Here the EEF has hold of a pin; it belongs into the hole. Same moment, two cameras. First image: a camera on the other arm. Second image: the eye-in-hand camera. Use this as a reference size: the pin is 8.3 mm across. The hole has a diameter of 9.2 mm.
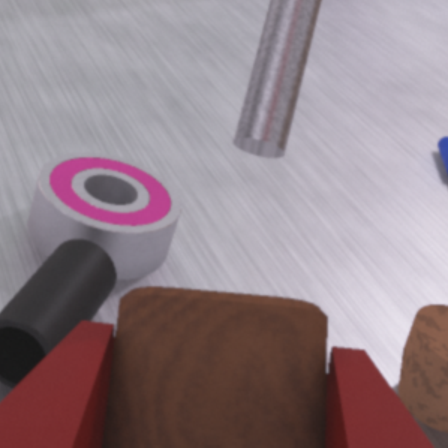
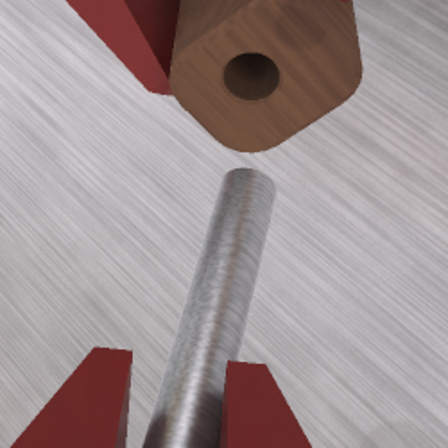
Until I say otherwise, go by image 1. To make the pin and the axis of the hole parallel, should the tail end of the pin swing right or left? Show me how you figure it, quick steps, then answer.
Leading end at [258, 148]
20 mm back along its center line: [287, 34]
If it were straight, that would be at [265, 33]
The difference has a component of 21.8 px right
At about 6.14 px/mm, that's 21.8 / 6.14 = 3.6 mm
Its tail end leans asin(3.6 / 20) = 10° that way, so its leading end points left
=> Left

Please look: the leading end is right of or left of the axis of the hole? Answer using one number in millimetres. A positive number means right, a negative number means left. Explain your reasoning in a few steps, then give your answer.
Leading end at [258, 148], hole at [233, 304]
Gap along the axis ≈ 24.5 mm
Pushed straight in, it lands at [249, 308]
Its miss has a component of 15.9 px right
Scale that way ≈ 7.02 px/mm
Offset = 15.9 / 7.02 = 2.3 mm
=> +2.3

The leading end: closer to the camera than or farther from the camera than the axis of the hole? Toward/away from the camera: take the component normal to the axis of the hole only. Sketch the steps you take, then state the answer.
Image 1: leading end at [258, 148], hole at [233, 304]
Image 2: leading end at [248, 189], hole at [251, 78]
Let g be the gap along the axis, d the offset away from image 1's camera, and s the offset to the right in image 1
s ≈ 2.3 mm
In image 1 it looks 23.7 mm out along the axis: 0.99 g - 0.16 d = 23.7
In image 2 it looks 15.9 mm out along the axis: 0.53 g + 0.67 d + 0.53 s = 15.9
Solving: g = 24.4 mm, d = 2.6 mm
=> Farther

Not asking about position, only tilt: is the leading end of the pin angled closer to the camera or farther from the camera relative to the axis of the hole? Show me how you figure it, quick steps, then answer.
Leading end at [258, 148]
20 mm back along its center line: [287, 34]
If it were straight, that would be at [265, 33]
The difference has a component of 1.8 px closer to the camera
At about 2.79 px/mm, that's 1.8 / 2.79 = 0.6 mm
Its tail end leans asin(0.6 / 20) = 2° that way, so its leading end points farther from the camera
=> Farther
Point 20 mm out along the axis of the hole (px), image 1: [242, 169]
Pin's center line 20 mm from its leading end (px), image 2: [220, 294]
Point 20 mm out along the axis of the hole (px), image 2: [249, 151]
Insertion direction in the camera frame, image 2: [0.08, -0.52, 0.85]
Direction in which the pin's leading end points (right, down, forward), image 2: [0.24, -0.58, 0.78]
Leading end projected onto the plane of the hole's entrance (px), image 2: [250, 97]

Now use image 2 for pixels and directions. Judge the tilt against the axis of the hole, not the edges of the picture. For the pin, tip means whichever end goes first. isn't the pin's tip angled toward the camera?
yes

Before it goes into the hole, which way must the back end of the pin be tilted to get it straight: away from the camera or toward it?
The back end must be tilted 5° toward the camera.
